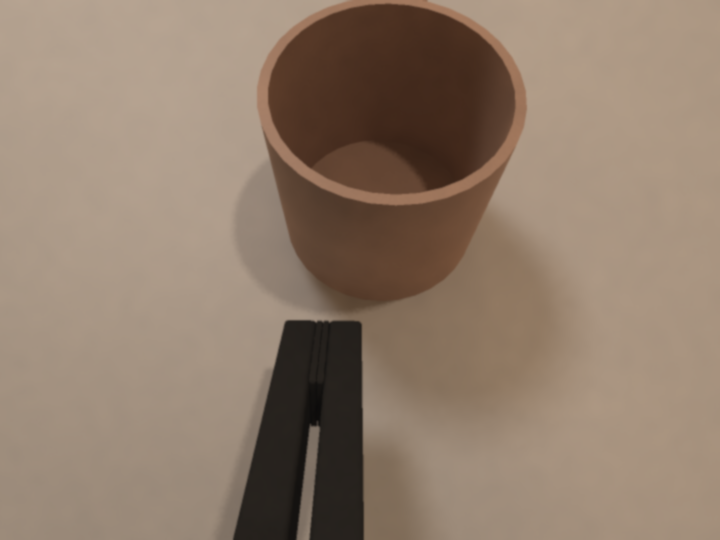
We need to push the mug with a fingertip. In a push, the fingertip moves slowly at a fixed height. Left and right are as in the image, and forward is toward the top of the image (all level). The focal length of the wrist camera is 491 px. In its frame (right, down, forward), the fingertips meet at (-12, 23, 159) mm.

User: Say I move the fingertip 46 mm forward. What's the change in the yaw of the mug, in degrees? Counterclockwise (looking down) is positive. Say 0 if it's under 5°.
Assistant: -6

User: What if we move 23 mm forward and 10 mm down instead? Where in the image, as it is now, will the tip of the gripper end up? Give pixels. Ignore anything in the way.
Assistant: (327, 287)

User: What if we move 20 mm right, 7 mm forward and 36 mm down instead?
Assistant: (378, 348)

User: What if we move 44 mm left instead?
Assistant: (187, 340)

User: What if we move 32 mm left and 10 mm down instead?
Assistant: (230, 348)

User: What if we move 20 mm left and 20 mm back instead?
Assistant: (257, 404)
